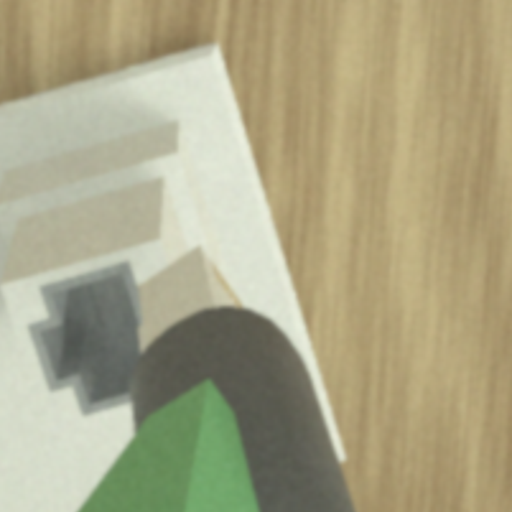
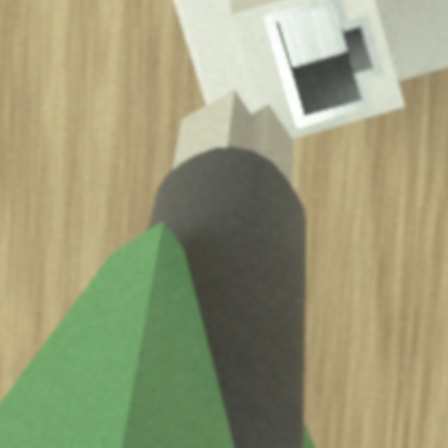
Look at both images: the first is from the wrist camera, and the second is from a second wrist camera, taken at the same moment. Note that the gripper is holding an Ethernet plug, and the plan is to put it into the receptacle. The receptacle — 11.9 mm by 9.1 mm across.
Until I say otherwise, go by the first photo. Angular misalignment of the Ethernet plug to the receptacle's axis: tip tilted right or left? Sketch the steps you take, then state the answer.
Tip at (204, 313)
10 mm back along its center line: (215, 362)
If it were straight, that would be at (203, 365)
The difference has a component of 11.4 px right
At about 11.85 px/mm, that's 11.4 / 11.85 = 1.0 mm
Its rear end leans asin(1.0 / 10) = 6° that way, so its tip points left
=> left
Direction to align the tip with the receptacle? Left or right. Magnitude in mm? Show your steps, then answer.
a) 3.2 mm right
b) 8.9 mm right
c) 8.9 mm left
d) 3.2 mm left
Tip at (204, 313), receptacle at (105, 339)
Gap along the axis ≈ 8.1 mm
Pushed straight in, it lands at (204, 275)
Its miss has a component of 94.3 px right
Scale that way ≈ 10.62 px/mm
Offset = 94.3 / 10.62 = 8.9 mm
=> c
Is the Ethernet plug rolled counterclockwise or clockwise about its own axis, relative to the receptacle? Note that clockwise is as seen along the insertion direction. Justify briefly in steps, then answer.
Across its tip, its midline runs from (163, 340) to (245, 285)
Matched to the receptacle, that would run from (157, 329) to (251, 297)
So it's rolled about 17° counterclockwise
=> counterclockwise
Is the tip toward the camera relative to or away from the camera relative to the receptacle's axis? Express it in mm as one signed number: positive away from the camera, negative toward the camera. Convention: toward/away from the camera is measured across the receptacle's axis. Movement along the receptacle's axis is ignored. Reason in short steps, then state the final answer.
The first photo: tip at (204, 313), receptacle at (105, 339)
The second photo: tip at (237, 146), receptacle at (319, 61)
Let g be the gap along the axis, d the offset away from the first photo's camera, and s the offset to the right in the first photo
s ≈ 8.9 mm
In the first photo it looks -3.1 mm out along the axis: 0.44 g + 0.89 d - 0.05 s = -3.1
In the second photo it looks 6.5 mm out along the axis: 0.38 g - 0.87 d - 0.3 s = 6.5
Solving: g = 8.1 mm, d = -7.0 mm
=> -7.0
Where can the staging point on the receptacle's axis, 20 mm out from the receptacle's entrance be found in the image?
(91, 448)
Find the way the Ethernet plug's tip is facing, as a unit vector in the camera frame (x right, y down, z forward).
[-0.15, -0.17, 0.97]
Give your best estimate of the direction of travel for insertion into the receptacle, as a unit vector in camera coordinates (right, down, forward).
[-0.05, -0.19, 0.98]
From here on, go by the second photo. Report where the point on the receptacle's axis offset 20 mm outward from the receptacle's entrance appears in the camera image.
(338, 136)
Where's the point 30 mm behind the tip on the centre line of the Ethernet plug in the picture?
(220, 300)
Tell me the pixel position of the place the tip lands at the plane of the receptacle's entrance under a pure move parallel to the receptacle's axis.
(234, 115)
